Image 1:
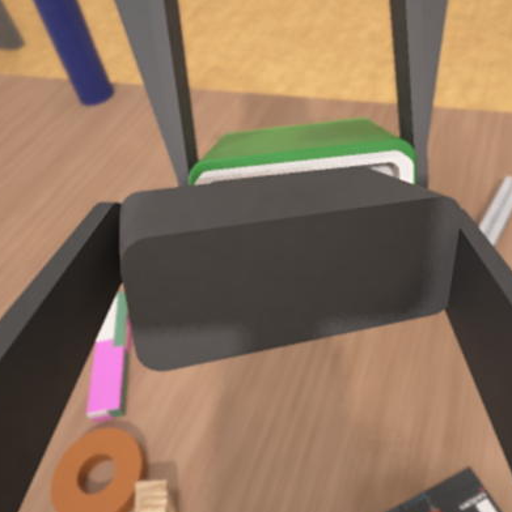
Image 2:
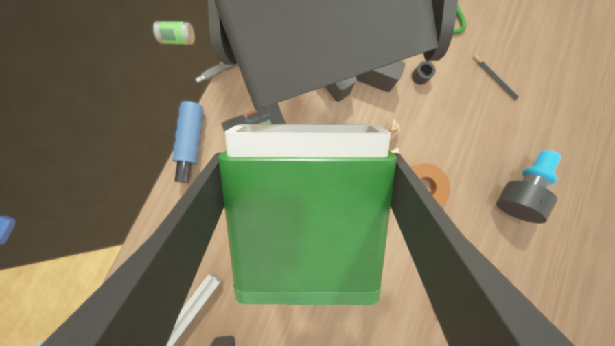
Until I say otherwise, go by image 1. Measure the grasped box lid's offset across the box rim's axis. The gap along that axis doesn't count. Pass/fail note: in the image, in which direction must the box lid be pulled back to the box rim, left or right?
Right

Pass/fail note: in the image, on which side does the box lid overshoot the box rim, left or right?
Left

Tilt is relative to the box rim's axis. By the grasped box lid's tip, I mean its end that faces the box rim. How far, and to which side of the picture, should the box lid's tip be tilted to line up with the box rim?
18° to the right

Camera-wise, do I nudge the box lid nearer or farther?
nearer

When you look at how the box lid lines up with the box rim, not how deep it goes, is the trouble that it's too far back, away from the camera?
Yes

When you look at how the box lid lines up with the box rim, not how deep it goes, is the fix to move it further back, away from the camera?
No

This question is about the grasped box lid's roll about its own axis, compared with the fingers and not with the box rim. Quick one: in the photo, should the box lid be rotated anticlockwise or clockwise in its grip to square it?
It should be rotated clockwise in its grip.

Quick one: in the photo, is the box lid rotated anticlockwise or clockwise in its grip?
It's rotated anticlockwise in its grip.

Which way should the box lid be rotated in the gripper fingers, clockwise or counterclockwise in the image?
Clockwise

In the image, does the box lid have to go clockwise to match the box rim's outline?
No.
